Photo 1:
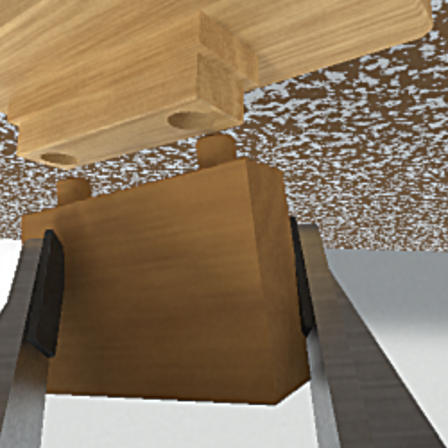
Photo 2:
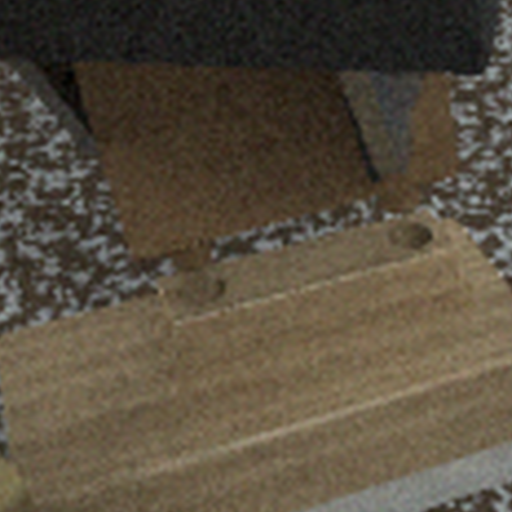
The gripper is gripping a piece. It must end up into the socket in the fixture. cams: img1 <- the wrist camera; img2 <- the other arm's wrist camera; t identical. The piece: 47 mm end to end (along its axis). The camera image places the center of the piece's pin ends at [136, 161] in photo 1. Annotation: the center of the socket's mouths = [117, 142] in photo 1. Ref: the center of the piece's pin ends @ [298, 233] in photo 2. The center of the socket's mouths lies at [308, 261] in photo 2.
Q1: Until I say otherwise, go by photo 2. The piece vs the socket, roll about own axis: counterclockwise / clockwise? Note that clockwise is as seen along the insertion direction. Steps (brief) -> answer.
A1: Across its leading end, its midline runs from [172, 266] to [419, 200]
Matched to the socket, that would run from [174, 272] to [415, 195]
So it's rolled about 5° clockwise
So: Clockwise
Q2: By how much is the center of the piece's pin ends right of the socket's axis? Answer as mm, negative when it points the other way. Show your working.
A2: Leading end at [298, 233], socket at [308, 261]
Gap along the axis ≈ 2.5 mm
Pushed straight in, it lands at [299, 244]
Its miss has a component of 7.8 px left
Scale that way ≈ 5.5 px/mm
Offset = 7.8 / 5.5 = 1.4 mm
So: -1.4
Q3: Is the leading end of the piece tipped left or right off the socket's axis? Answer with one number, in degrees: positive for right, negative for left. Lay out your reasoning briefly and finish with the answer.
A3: Leading end at [298, 233]
30 mm back along its center line: [266, 80]
If it were straight, that would be at [285, 86]
The difference has a component of 18.4 px left
At about 6.0 px/mm, that's 18.4 / 6.0 = 3.1 mm
Its rear end leans asin(3.1 / 30) = 6° that way, so its leading end points right
So: +6
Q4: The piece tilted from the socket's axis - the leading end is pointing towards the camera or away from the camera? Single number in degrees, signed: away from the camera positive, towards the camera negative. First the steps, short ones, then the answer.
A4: If it were straight, the piece would be seen about 54° from end-on
It's seen about 60° from end-on
Its rear end leans 60 - 54 = 6° away from the camera, so its leading end points towards the camera
So: -6
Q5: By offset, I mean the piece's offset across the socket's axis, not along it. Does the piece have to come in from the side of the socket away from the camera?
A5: Yes
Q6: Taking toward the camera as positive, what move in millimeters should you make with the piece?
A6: 5.6 mm
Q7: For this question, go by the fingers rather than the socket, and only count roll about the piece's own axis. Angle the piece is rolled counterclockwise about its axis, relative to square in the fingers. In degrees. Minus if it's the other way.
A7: +32
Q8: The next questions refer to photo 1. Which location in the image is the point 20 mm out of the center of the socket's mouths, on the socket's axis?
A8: [111, 239]
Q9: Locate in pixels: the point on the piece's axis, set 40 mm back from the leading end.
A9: [155, 353]
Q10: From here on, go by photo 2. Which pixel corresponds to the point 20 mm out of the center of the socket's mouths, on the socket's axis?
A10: [300, 167]
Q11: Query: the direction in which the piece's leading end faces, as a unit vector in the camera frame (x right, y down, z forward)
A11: [0.15, 0.85, 0.51]
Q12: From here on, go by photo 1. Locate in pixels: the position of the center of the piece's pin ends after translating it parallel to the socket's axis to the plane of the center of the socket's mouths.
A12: [137, 150]
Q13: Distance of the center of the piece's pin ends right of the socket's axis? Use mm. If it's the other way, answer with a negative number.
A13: +4.2
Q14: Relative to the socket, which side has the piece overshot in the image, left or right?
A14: Right
